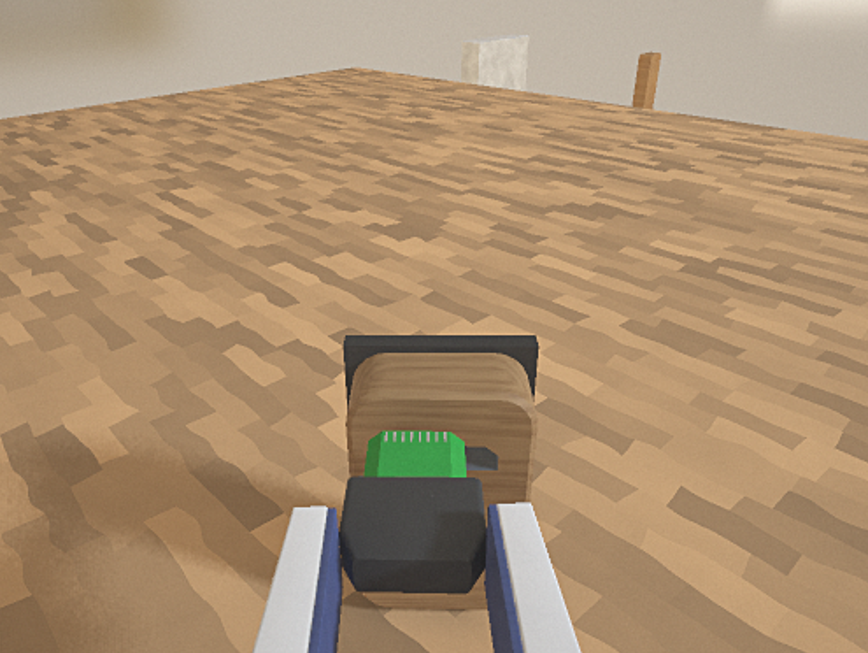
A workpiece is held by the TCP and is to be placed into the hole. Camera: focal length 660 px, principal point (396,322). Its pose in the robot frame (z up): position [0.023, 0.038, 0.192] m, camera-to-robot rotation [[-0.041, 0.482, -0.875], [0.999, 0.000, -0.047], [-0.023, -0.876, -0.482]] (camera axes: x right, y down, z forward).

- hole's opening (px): (452,458)
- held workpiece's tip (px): (416,442)
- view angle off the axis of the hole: 40°
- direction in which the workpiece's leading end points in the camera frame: [0.05, -0.48, 0.87]
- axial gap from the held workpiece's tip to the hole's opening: 8.0 mm
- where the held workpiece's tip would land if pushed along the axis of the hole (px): (416,421)
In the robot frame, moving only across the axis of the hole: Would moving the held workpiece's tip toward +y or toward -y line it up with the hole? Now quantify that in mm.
9.0 mm +y
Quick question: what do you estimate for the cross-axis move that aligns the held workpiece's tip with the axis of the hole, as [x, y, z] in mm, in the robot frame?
[0.0, 9.0, -11.3]
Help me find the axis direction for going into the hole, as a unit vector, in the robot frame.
[-1.00, 0.00, 0.00]
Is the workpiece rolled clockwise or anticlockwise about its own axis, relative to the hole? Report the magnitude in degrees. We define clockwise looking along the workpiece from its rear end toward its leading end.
0°
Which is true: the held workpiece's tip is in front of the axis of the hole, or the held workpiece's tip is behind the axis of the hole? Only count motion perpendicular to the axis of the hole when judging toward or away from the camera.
in front
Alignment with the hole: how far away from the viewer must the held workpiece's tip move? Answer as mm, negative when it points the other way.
+11.5
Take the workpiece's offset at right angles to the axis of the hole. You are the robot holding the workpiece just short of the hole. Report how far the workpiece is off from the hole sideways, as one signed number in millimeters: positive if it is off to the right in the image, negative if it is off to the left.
-8.8 mm
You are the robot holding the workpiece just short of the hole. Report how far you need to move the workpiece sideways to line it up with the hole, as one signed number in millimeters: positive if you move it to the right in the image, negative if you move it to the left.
+8.8 mm
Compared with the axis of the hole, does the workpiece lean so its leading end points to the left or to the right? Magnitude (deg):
0°
